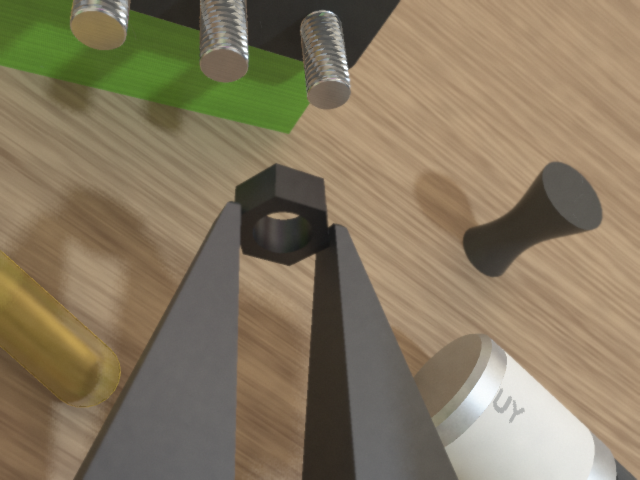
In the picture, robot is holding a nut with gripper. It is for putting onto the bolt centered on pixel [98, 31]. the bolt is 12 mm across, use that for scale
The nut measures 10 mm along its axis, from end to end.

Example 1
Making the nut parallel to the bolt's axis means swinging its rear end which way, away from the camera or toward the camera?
Away

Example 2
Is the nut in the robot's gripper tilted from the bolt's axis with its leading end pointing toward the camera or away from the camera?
Away

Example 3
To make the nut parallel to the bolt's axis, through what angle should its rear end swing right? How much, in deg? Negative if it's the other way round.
5

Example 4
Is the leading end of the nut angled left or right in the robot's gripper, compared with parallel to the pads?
Right

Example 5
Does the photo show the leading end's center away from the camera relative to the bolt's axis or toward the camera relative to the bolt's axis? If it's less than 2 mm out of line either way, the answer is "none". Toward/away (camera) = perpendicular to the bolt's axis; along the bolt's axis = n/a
Away

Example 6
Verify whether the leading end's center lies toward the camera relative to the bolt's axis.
No
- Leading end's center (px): (283, 199)
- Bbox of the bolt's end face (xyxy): [69, 9, 126, 51]
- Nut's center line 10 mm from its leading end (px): (282, 232)
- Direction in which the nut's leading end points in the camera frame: [-0.04, -0.75, 0.66]
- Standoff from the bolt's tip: 34.5 mm
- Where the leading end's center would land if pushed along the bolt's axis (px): (275, 83)
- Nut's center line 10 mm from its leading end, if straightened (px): (285, 239)
